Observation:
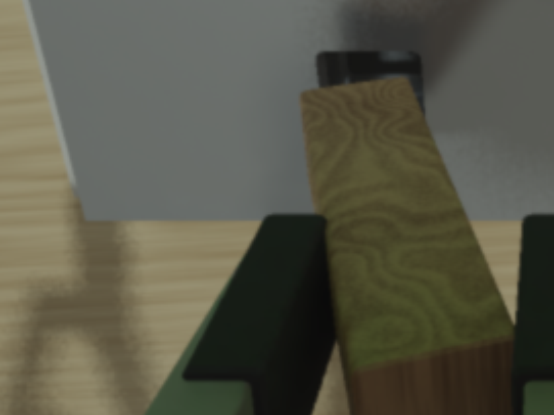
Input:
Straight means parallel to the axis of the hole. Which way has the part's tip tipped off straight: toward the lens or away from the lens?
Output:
Away from the lens, by 12°.

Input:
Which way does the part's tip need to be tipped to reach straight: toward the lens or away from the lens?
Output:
Toward the lens, by 12°.

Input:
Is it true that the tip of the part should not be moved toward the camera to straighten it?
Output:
No

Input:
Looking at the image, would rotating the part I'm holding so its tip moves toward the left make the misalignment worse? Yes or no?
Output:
Yes

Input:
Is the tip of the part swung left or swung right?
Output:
It's swung left.

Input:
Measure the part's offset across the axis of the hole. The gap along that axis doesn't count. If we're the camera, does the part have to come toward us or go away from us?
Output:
away from us

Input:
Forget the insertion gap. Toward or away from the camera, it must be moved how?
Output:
Away from the camera

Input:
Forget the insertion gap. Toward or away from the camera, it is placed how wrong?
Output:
Too much toward the camera
